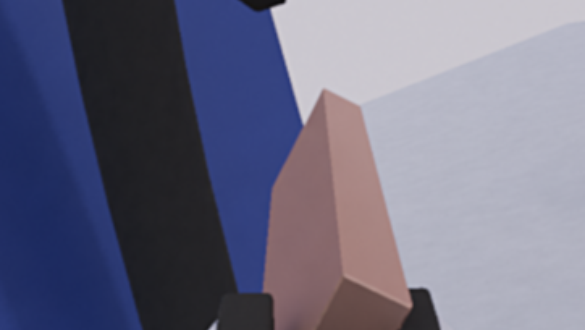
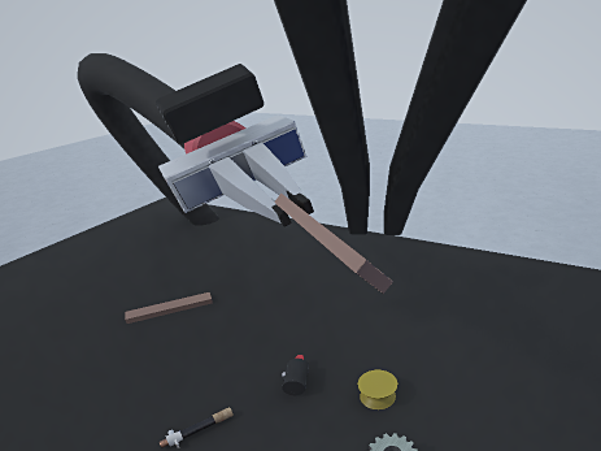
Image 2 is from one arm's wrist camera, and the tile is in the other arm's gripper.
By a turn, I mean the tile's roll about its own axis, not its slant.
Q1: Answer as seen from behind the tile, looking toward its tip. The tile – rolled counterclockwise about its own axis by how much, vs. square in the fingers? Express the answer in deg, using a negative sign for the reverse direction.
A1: -28
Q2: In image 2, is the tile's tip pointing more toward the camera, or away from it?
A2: Toward
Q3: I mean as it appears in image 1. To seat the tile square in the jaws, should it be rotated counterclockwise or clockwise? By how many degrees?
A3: 28° counterclockwise
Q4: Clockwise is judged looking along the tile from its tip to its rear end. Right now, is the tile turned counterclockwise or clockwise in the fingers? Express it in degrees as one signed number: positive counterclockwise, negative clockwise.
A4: 28
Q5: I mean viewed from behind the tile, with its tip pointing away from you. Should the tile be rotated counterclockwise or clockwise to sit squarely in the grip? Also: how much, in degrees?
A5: 28° counterclockwise
